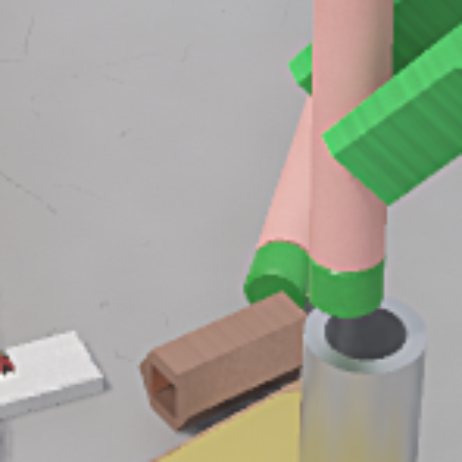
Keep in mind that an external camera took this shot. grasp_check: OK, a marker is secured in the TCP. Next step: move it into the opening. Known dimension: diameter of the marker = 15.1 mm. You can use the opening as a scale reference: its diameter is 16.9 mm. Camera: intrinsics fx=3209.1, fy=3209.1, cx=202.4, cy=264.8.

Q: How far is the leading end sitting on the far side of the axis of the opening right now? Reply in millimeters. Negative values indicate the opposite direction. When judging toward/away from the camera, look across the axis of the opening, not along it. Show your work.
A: Leading end at (345, 299), opening at (365, 332)
Gap along the axis ≈ 9.6 mm
Pushed straight in, it lands at (343, 335)
Its miss has a component of 4.6 px toward the camera
Scale that way ≈ 3.27 px/mm
Offset = 4.6 / 3.27 = 1.4 mm
Answer: -1.4
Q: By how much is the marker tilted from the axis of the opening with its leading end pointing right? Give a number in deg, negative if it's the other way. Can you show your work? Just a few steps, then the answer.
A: Leading end at (345, 299)
50 mm back along its center line: (351, 83)
If it were straight, that would be at (357, 100)
The difference has a component of 6.9 px left
At about 5.26 px/mm, that's 6.9 / 5.26 = 1.3 mm
Its rear end leans asin(1.3 / 50) = 1° that way, so its leading end points right
Answer: 1
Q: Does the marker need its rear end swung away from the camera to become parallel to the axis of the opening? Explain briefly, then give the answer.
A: Leading end at (345, 299)
50 mm back along its center line: (351, 83)
If it were straight, that would be at (357, 100)
The difference has a component of 18.0 px away from the camera
At about 3.17 px/mm, that's 18.0 / 3.17 = 5.7 mm
Its rear end leans asin(5.7 / 50) = 7° that way, so its leading end points toward the camera
Answer: No
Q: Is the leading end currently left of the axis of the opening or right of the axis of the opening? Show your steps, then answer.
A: Leading end at (345, 299), opening at (365, 332)
Gap along the axis ≈ 9.6 mm
Pushed straight in, it lands at (343, 335)
Its miss has a component of 21.5 px left
Scale that way ≈ 4.96 px/mm
Offset = 21.5 / 4.96 = 4.3 mm
Answer: Left
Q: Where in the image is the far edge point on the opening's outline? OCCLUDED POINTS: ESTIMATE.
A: (367, 305)
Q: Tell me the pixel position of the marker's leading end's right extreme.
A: (378, 300)
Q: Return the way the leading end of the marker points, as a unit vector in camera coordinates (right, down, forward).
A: [0.00, 0.83, 0.55]
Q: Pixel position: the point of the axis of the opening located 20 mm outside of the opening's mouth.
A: (370, 256)
